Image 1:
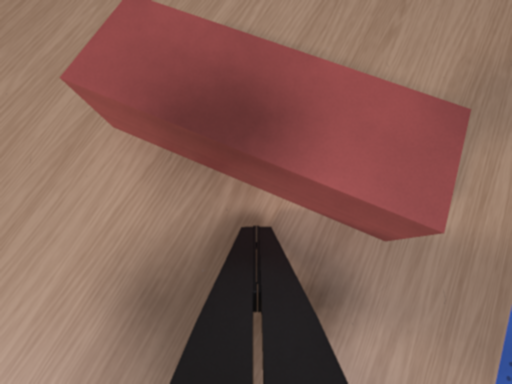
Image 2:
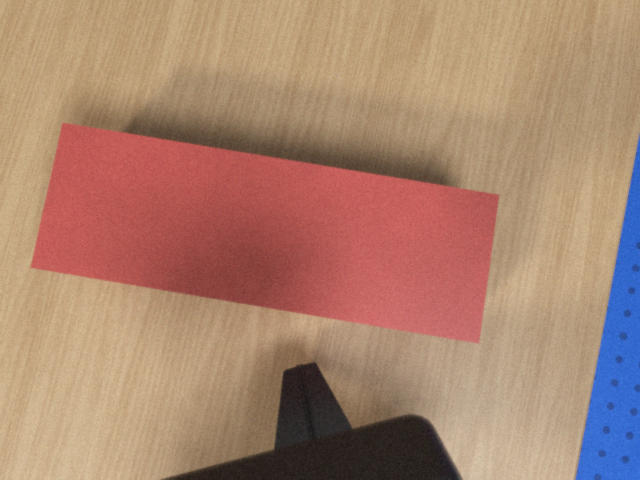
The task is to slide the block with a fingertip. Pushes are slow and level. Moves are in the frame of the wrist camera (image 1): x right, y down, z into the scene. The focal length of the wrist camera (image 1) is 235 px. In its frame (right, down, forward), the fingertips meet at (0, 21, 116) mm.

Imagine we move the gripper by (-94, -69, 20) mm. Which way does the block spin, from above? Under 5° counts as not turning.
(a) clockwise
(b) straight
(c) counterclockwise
b

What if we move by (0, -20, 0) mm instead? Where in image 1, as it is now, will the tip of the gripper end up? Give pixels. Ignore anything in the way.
(255, 193)

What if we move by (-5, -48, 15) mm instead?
(247, 144)
